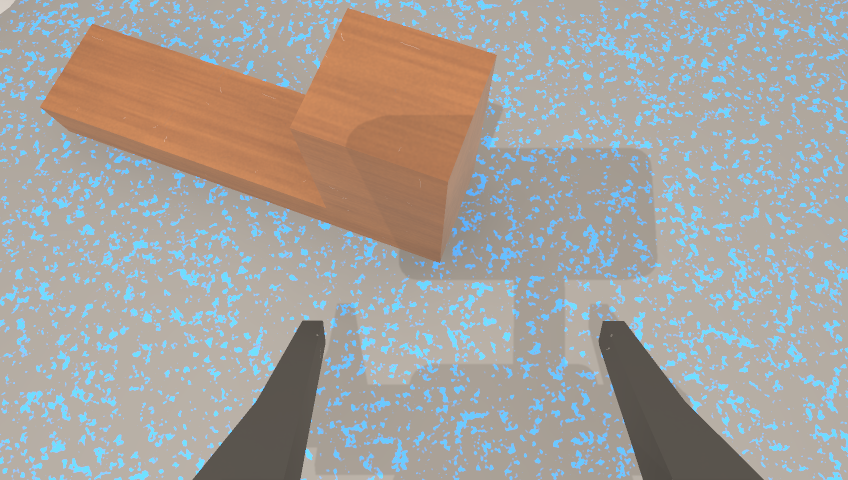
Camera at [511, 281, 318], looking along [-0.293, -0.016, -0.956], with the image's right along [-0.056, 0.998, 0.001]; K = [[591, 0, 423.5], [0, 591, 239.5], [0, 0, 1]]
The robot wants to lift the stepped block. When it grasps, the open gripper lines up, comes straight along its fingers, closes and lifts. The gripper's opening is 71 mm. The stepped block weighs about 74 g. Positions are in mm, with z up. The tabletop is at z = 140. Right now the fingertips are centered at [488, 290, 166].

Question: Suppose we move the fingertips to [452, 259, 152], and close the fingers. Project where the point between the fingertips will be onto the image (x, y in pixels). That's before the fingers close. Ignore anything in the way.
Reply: [360, 211]

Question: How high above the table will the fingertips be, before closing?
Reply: 12 mm

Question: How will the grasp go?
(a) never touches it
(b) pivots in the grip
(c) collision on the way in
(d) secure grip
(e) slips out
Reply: e

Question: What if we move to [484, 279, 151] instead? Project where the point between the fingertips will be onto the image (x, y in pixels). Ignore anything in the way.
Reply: [422, 321]

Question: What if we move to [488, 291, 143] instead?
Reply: [462, 342]

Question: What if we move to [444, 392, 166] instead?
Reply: [839, 190]

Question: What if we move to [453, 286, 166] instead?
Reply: [456, 200]
